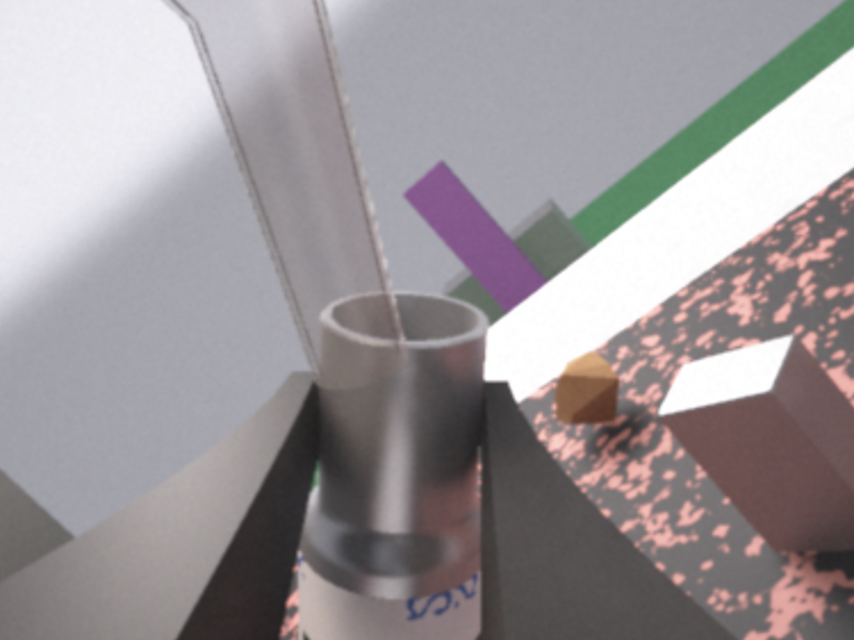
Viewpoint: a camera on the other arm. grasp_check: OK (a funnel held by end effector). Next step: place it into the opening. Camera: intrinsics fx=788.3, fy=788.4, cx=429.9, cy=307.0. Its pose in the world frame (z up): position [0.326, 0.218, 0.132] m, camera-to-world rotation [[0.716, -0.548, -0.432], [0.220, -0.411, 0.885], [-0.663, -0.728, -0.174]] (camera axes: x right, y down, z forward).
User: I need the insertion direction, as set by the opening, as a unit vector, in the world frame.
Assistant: [-0.69, -0.13, -0.71]
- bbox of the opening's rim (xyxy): [331, 293, 479, 341]

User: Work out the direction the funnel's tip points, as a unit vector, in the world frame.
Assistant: [-0.47, -0.05, -0.88]

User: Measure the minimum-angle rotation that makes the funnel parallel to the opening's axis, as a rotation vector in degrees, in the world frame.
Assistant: [-5, 16, 2]

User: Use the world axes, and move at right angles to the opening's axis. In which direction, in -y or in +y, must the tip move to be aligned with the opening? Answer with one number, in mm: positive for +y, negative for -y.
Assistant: 27.1
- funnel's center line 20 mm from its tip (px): [313, 203]

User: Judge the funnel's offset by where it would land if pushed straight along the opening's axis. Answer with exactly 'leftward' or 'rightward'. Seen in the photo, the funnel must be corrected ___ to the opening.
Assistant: rightward
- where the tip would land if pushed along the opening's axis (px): [361, 385]

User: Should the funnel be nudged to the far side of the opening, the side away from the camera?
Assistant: Yes

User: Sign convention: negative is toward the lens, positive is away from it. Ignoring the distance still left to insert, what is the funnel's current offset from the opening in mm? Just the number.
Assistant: -26.8
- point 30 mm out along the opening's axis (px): [414, 111]
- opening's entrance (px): [405, 315]
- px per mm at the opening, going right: 6.6
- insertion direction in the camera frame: [-0.05, 0.95, 0.31]

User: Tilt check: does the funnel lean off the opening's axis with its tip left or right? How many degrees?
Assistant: right, 17 degrees

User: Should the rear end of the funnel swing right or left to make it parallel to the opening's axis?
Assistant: right
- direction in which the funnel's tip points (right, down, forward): [0.24, 0.92, 0.31]

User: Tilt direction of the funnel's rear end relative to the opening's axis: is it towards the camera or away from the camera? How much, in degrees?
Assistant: 0 degrees
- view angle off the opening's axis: 72 degrees
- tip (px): [361, 367]
